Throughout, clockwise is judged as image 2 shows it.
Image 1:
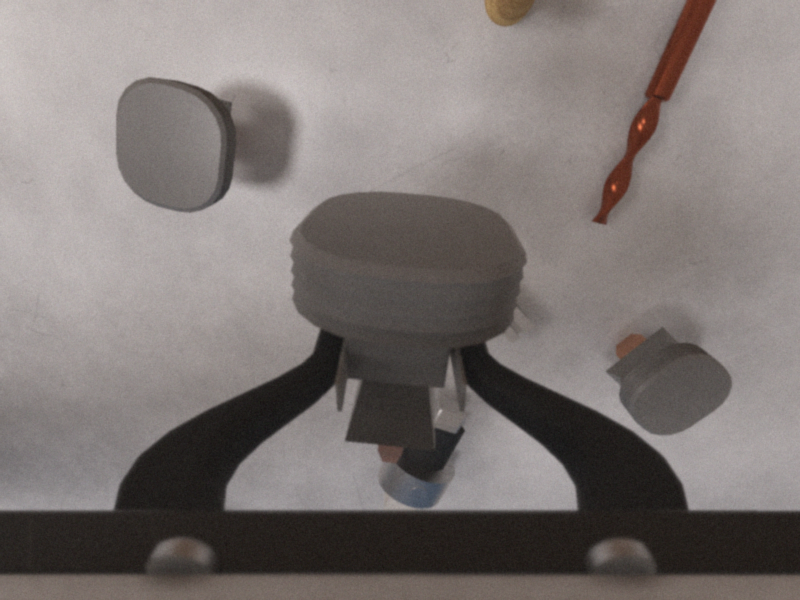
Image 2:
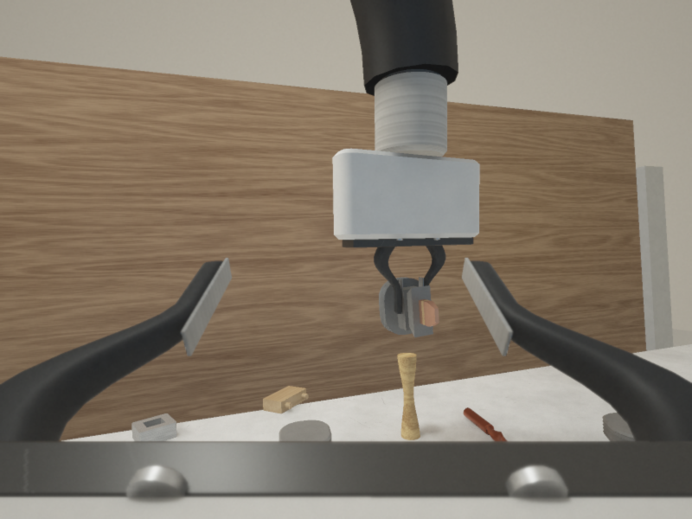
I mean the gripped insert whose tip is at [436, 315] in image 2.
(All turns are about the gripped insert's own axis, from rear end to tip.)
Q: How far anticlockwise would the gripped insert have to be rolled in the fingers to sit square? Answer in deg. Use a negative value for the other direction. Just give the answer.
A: -4

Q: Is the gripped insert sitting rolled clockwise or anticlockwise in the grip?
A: Anticlockwise
